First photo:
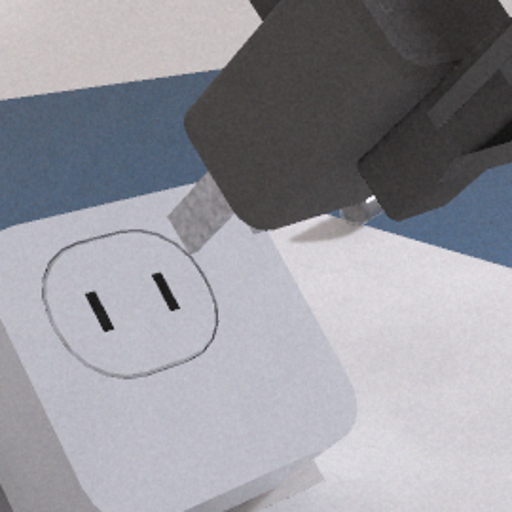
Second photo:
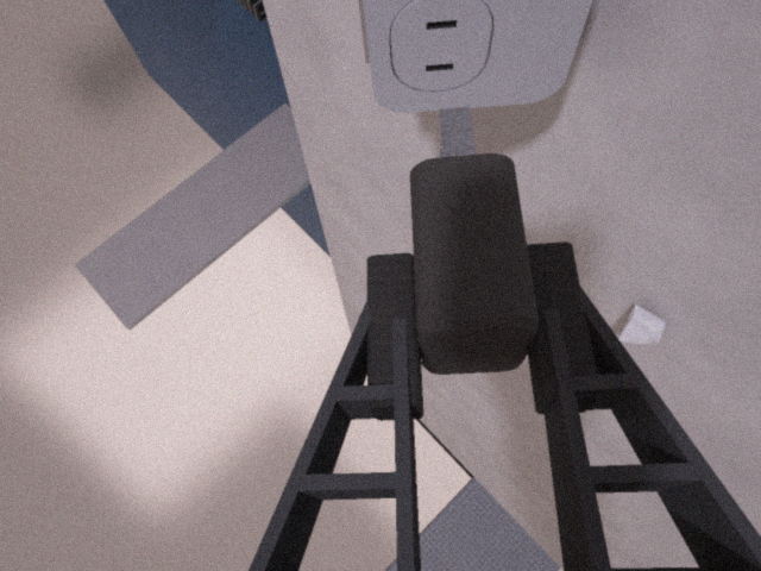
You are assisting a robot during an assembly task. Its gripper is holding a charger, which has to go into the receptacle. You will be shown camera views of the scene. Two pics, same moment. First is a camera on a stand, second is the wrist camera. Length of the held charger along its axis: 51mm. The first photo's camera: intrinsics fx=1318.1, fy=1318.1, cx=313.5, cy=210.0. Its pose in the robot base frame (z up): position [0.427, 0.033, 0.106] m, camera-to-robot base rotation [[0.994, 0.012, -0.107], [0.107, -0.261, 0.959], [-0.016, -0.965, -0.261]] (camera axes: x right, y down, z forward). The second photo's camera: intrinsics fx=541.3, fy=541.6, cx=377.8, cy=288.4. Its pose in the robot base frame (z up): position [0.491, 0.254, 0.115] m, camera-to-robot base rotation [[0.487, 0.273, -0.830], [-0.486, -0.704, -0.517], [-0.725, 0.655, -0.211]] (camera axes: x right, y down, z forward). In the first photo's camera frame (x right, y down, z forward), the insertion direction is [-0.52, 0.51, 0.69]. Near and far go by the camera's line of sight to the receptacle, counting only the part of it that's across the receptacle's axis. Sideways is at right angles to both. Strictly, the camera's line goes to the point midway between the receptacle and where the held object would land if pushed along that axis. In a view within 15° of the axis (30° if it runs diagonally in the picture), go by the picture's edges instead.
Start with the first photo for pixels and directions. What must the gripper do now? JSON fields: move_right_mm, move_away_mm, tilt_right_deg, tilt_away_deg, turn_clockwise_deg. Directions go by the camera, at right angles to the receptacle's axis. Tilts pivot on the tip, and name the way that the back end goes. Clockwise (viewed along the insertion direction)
{"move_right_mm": -1.1, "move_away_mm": -0.2, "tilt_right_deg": -1, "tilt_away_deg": -3, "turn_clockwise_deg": 2}
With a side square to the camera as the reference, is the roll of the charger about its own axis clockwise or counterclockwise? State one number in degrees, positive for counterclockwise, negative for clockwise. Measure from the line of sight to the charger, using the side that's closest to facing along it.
-22
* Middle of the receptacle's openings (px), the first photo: (133, 301)
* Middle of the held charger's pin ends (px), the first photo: (213, 226)
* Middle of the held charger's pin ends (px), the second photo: (453, 130)
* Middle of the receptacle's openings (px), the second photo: (440, 47)
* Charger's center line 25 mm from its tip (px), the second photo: (463, 228)
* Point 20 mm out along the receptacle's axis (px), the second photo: (447, 115)
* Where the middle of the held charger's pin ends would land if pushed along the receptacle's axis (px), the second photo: (444, 44)
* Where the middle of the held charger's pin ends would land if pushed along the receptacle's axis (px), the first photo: (139, 305)
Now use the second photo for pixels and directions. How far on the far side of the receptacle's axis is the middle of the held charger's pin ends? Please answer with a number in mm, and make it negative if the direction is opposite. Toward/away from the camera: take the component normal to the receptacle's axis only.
-0.5
